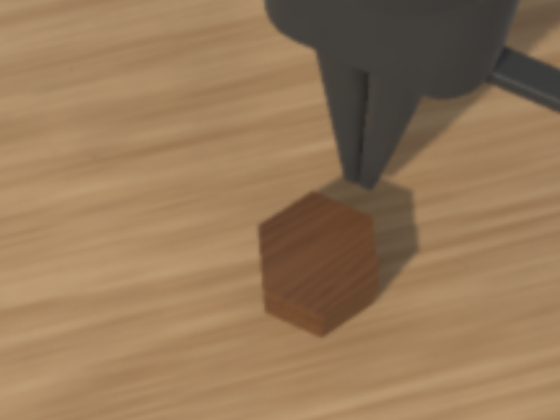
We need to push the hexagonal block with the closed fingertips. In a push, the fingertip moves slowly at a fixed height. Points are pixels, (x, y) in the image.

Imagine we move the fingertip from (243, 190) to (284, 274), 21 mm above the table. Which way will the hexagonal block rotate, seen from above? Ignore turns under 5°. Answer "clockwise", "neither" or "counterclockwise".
counterclockwise
